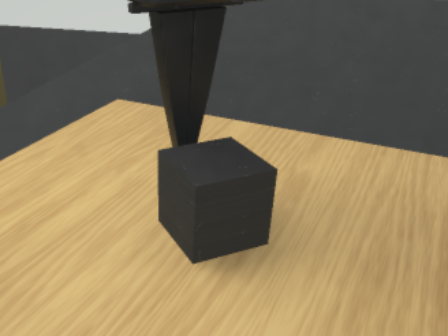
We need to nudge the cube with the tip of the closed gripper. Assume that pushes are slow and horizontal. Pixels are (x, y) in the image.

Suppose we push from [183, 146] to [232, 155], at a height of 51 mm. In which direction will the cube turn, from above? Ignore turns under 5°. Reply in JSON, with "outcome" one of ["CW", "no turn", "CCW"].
{"outcome": "CW"}

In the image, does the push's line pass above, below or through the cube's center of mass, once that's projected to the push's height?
Above it

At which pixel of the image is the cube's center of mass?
[212, 196]
